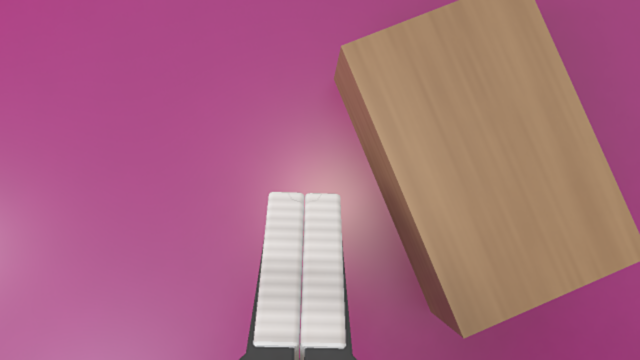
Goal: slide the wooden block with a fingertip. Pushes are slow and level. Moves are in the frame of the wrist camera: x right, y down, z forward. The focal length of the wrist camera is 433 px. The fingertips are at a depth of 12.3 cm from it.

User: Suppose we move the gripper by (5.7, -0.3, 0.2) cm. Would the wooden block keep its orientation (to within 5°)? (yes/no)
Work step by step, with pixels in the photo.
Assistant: The push goes from (304, 216) to (501, 206).
In the photo, it goes mostly right.
The center of mass is at (473, 157). Projected to the push's height, it's at (484, 154).
The push's line passes below the center of mass.
Pushing right, below the center of mass, turns it counterclockwise.
Answer: no

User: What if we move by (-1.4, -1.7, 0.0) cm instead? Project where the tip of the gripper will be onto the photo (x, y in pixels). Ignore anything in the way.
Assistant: (256, 156)

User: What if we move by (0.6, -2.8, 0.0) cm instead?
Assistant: (324, 116)
